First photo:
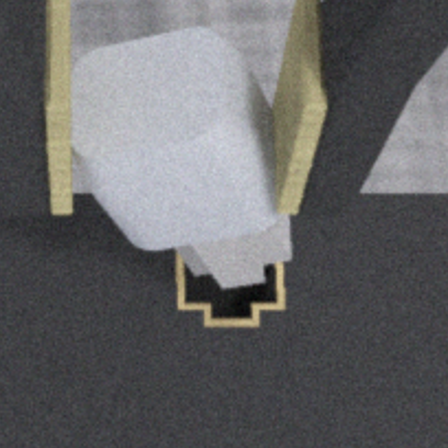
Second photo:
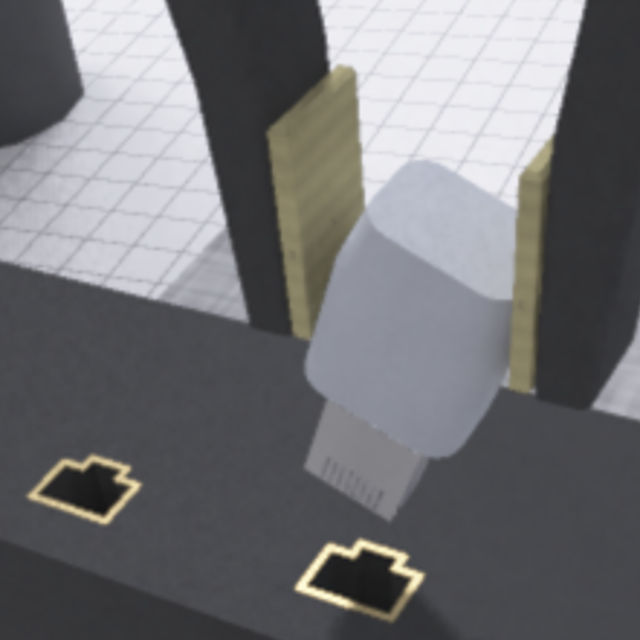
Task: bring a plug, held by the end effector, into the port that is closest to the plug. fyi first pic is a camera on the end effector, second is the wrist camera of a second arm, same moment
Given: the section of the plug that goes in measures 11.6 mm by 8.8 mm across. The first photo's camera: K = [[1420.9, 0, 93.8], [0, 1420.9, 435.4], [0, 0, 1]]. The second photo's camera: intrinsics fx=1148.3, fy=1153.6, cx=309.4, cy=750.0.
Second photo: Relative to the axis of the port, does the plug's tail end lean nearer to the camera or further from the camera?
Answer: Nearer
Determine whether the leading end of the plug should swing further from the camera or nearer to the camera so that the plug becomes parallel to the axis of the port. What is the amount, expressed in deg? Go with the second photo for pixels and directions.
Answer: Nearer, 11.2 degrees
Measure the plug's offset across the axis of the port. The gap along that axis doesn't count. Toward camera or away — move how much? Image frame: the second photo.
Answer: 2.0 mm toward the camera.
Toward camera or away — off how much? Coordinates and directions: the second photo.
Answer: 2.0 mm away from the camera.
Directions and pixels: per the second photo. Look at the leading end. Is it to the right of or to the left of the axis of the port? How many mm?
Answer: Right, 1.2 mm
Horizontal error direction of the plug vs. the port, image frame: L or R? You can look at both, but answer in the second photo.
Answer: R
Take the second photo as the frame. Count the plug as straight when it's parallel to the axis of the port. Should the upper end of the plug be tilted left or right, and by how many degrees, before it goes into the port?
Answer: Left, 18.1 degrees
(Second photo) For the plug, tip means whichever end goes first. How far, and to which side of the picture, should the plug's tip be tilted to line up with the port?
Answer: 18.1° to the right
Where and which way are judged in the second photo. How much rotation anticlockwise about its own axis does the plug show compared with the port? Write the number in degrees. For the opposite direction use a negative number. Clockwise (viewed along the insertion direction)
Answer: 0.0
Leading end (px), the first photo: (242, 243)
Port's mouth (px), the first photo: (230, 279)
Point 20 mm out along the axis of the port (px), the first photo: (246, 204)
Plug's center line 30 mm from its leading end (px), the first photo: (161, 117)
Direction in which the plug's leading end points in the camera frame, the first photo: [0.36, 0.30, 0.88]
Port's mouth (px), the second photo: (359, 582)
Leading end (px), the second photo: (360, 478)
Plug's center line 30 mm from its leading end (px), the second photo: (444, 271)
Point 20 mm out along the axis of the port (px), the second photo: (347, 453)
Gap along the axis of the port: 14.7 mm
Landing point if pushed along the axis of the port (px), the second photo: (367, 569)
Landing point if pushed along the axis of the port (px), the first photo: (231, 295)
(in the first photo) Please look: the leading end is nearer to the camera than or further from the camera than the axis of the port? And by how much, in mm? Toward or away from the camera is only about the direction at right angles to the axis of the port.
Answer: Nearer, 2.2 mm
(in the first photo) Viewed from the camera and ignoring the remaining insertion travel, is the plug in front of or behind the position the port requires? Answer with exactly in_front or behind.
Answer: in_front
